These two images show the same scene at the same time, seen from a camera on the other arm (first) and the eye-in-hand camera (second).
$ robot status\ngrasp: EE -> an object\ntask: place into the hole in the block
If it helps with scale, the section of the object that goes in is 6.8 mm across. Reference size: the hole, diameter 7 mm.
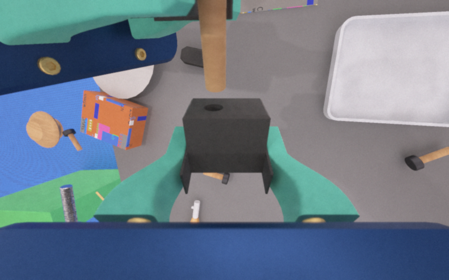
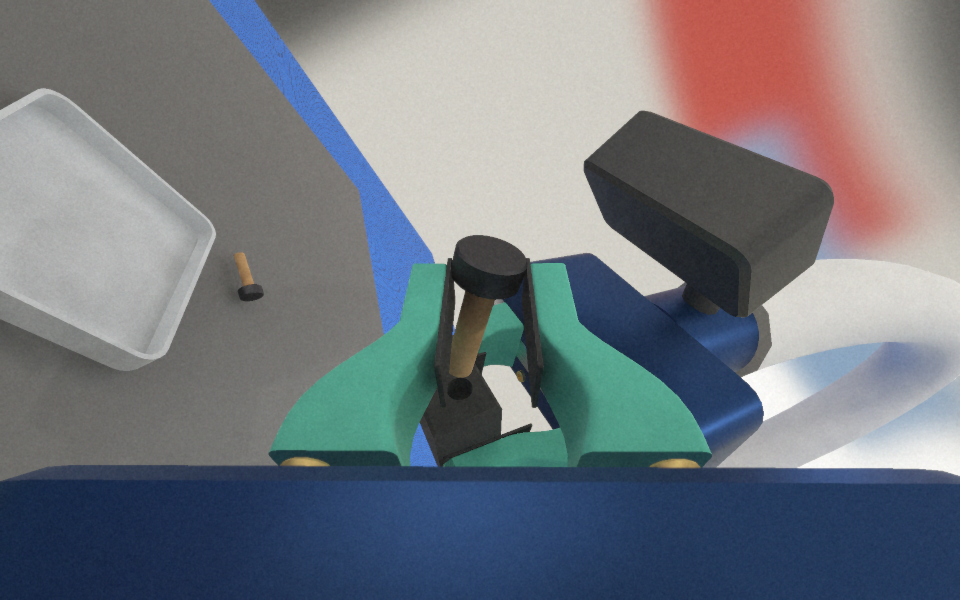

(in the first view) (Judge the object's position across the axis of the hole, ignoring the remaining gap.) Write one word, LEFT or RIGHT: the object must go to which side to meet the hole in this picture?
LEFT
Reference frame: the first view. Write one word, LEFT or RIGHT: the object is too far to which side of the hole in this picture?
RIGHT
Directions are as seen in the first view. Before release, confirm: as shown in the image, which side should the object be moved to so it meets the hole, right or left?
Left
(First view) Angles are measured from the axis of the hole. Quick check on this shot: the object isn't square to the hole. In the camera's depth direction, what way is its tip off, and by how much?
Away from the camera, 16°
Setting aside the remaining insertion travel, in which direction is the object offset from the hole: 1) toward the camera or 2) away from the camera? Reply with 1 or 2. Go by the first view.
1
